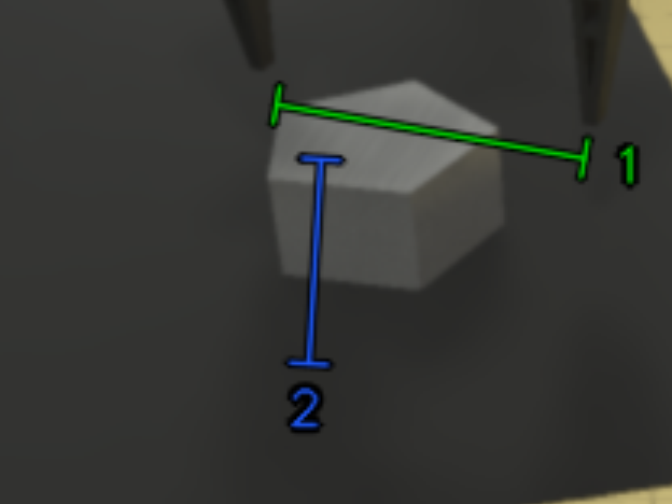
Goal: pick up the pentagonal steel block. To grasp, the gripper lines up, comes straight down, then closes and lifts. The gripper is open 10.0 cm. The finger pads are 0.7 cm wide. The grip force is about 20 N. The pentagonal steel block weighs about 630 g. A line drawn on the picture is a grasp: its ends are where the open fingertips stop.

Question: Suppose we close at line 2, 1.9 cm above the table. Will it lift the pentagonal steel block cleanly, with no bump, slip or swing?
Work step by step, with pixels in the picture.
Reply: Open fingertips: (321, 159) and (308, 363)
Way in: a finger hits the pentagonal steel block at (328, 117).
Answer: No.
